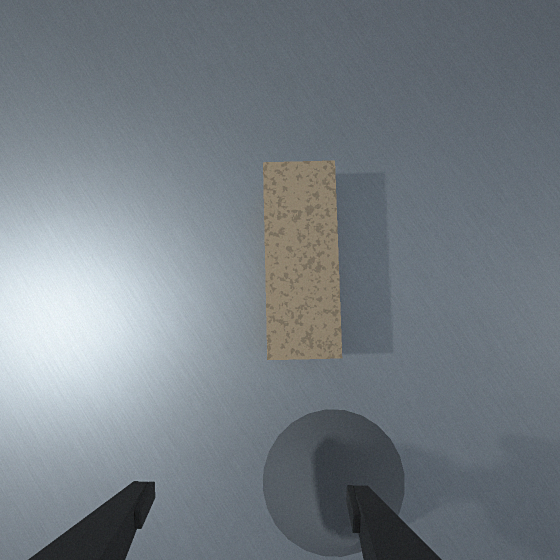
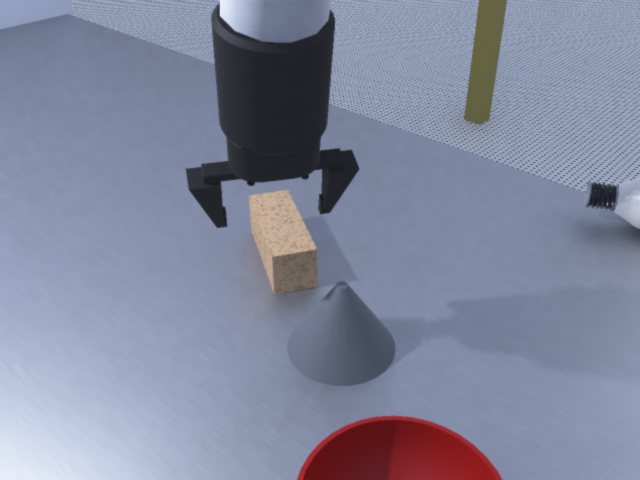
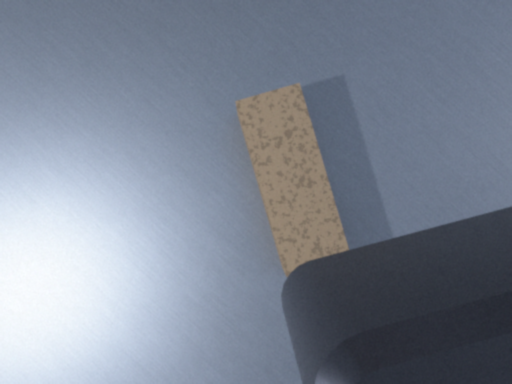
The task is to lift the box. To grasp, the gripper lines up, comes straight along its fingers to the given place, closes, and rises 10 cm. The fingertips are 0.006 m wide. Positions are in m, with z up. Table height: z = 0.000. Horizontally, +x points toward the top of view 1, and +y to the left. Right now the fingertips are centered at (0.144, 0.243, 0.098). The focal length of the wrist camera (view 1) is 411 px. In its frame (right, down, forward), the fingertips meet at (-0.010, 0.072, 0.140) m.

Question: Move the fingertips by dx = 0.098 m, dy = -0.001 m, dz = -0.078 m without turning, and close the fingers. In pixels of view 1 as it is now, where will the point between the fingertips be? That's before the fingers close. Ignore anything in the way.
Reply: (264, 244)

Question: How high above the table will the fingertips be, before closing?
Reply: 0.020 m

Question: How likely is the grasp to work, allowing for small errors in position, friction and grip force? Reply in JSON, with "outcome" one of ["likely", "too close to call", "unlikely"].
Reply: {"outcome": "unlikely"}
